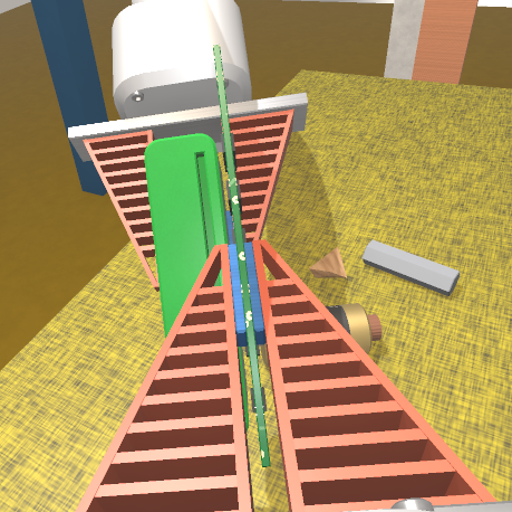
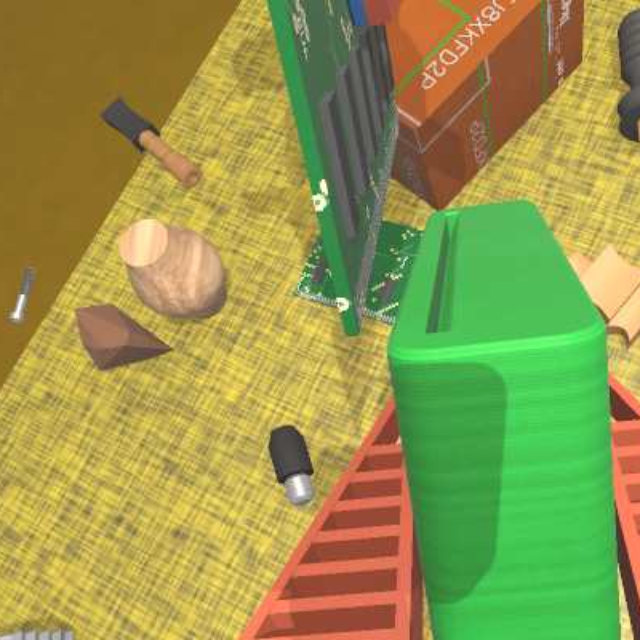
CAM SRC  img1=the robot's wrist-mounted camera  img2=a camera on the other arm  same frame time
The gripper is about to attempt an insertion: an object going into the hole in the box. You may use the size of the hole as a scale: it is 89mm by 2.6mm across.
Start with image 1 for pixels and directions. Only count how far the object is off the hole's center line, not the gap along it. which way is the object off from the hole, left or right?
right
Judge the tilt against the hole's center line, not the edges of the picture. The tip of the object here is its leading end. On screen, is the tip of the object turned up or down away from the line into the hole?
down
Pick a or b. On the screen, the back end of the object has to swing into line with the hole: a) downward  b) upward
a
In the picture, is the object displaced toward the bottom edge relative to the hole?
No
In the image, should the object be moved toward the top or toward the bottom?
Bottom
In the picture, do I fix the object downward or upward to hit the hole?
Fix it downward in the picture.
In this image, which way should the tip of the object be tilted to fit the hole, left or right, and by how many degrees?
Left, 2 degrees
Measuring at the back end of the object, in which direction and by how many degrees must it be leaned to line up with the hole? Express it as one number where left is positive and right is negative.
-2°
